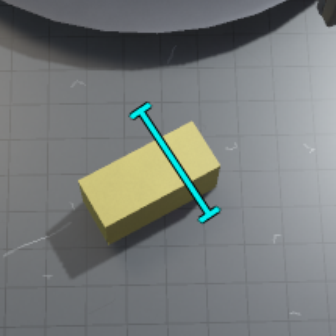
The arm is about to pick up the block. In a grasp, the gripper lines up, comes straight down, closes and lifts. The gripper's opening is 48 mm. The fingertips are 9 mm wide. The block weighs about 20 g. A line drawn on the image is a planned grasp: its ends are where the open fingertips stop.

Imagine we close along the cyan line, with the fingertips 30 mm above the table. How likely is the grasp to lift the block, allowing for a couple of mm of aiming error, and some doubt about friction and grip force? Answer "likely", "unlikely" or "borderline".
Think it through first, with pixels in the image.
Open fingertips: [140, 110] and [209, 214]
Way in: clear.
Between the pads: nothing. They close 8 mm short of it.
Answer: unlikely
